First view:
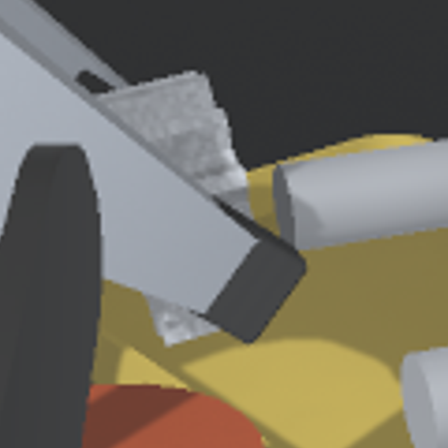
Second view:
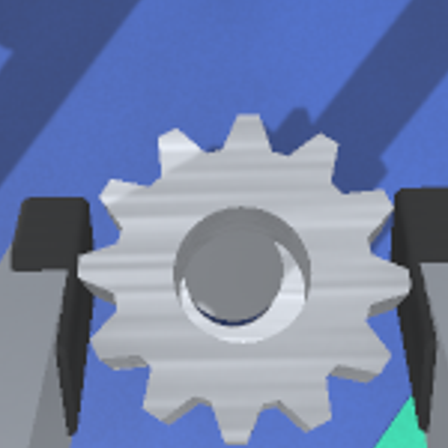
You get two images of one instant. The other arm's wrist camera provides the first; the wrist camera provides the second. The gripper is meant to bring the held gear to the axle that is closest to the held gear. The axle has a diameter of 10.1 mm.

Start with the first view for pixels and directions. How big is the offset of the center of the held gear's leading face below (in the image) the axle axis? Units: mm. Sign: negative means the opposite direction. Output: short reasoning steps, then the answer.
Leading end at (230, 193), axle at (283, 208)
Gap along the axis ≈ 5.7 mm
Pushed straight on, it lands at (280, 186)
Its miss has a component of 22.4 px toward the top of the picture
Scale that way ≈ 8.81 px/mm
Offset = 22.4 / 8.81 = 2.5 mm
Answer: -2.5
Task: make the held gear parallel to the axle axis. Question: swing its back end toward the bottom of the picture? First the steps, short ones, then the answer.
Leading end at (230, 193)
10 mm back along its center line: (144, 217)
If it were straight, that would be at (142, 207)
The difference has a component of 10.7 px toward the bottom of the picture
At about 9.03 px/mm, that's 10.7 / 9.03 = 1.2 mm
Its back end leans asin(1.2 / 10) = 7° that way, so its leading end points toward the top of the picture
Answer: no
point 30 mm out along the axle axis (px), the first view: (13, 249)
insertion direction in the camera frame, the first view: [0.94, -0.15, 0.30]
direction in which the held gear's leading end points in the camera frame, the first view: [0.93, -0.27, 0.26]
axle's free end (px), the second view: (233, 270)
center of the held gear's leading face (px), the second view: (242, 293)
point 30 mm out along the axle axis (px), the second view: (234, 255)
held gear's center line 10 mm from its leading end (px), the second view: (242, 276)
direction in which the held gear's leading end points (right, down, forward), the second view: [0.08, 0.21, 0.97]
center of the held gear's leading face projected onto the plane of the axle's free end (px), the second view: (241, 294)
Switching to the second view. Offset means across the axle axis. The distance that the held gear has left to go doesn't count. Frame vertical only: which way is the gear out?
Toward the bottom
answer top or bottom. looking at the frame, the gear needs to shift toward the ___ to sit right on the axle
top
